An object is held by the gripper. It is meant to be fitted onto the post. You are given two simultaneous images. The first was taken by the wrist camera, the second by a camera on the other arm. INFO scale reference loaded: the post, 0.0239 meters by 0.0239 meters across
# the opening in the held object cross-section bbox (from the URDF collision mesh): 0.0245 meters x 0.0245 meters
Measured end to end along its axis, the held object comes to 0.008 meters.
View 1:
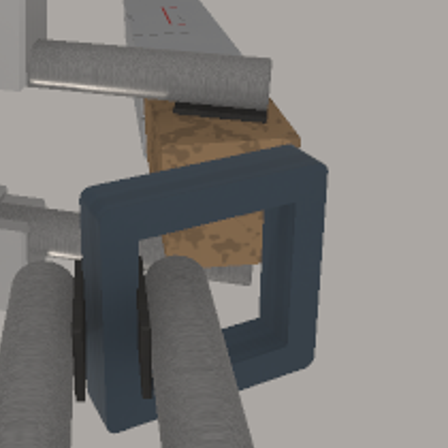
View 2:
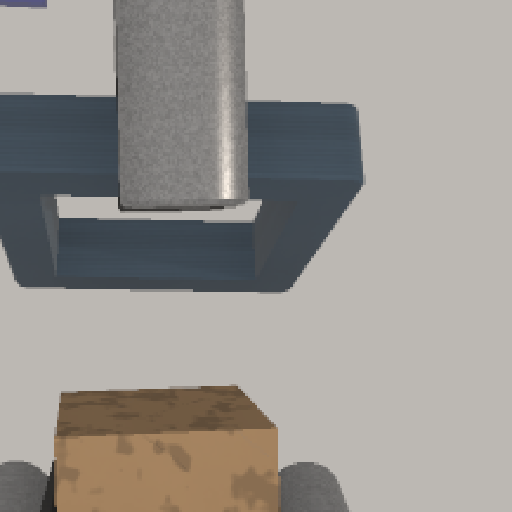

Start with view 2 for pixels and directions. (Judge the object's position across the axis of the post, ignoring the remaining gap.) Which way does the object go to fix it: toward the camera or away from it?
Away from the camera, 9.6 mm.
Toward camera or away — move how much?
9.6 mm away from the camera.
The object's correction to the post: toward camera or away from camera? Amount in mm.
Away from camera, 9.6 mm.
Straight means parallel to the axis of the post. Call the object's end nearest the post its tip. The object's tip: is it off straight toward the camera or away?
Toward, by 21°.
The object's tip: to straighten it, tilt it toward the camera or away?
Away, by 21°.
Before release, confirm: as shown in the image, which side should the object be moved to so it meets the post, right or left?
Left
